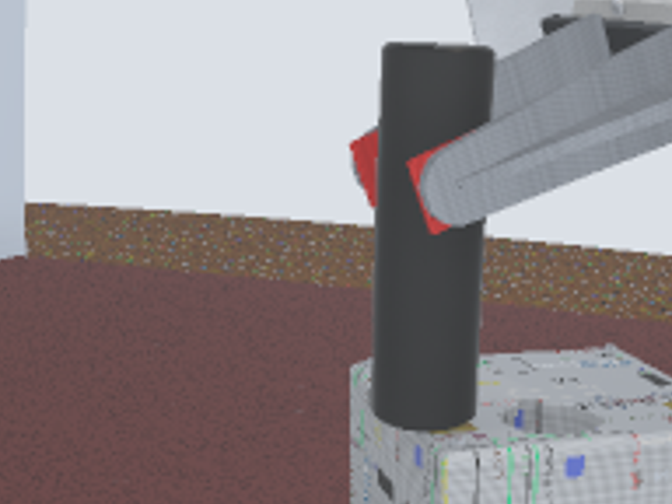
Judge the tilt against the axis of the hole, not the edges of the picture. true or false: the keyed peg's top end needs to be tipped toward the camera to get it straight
false

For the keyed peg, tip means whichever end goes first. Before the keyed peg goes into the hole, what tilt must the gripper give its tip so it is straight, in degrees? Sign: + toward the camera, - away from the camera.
+3°

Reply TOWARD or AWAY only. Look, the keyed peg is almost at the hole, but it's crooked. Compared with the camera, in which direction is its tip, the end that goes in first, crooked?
AWAY

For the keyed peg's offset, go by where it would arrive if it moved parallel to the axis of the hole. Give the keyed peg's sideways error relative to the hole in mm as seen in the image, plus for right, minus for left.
-33 mm

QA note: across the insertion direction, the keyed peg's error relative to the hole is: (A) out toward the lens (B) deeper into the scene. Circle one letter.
A

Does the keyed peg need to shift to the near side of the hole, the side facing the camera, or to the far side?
far

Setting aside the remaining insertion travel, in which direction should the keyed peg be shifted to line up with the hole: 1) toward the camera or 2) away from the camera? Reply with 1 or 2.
2
